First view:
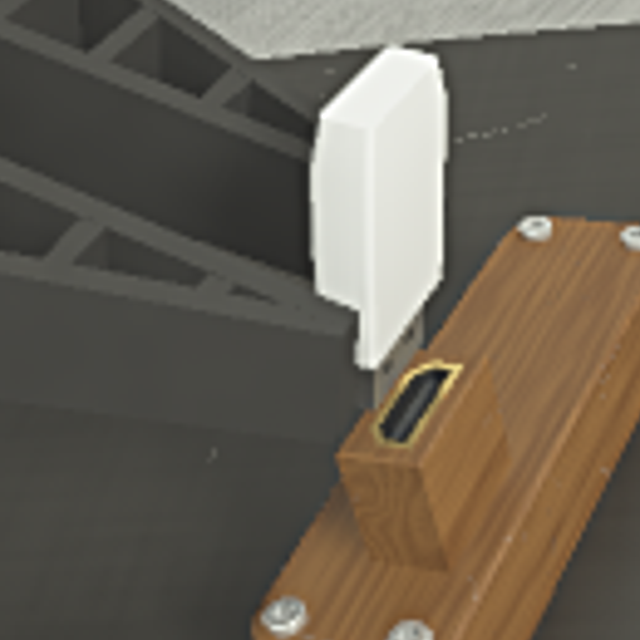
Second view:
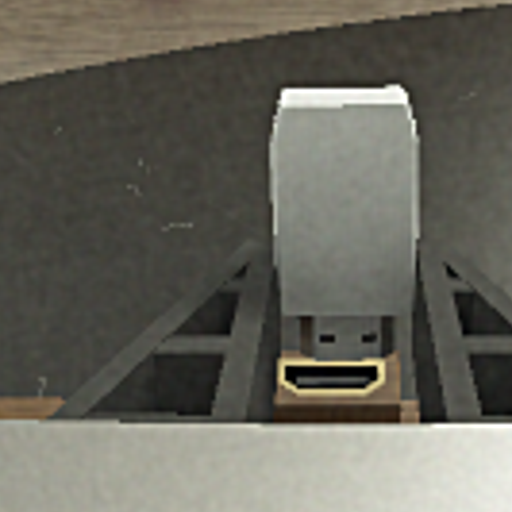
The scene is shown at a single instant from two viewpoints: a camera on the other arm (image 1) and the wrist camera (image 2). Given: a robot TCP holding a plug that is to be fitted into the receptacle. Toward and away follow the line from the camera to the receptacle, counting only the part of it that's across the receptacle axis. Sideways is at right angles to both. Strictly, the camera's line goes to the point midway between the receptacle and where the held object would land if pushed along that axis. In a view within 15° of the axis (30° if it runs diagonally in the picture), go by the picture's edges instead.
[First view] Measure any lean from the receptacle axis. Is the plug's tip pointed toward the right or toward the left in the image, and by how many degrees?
Toward the left, 10°

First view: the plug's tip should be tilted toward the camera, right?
yes

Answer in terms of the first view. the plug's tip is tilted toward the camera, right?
no

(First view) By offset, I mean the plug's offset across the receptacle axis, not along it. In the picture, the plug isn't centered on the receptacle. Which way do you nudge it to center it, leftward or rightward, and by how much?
Rightward, 2.6 mm

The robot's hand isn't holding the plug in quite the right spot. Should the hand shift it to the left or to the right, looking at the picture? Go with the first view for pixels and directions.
It should shift it to the right.

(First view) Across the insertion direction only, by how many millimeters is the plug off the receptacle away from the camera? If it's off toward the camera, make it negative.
-1.4 mm

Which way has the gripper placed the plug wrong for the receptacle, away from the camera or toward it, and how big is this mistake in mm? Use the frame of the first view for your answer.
Toward the camera, 1.4 mm.

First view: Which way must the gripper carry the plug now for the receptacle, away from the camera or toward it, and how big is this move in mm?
Away from the camera, 1.4 mm.
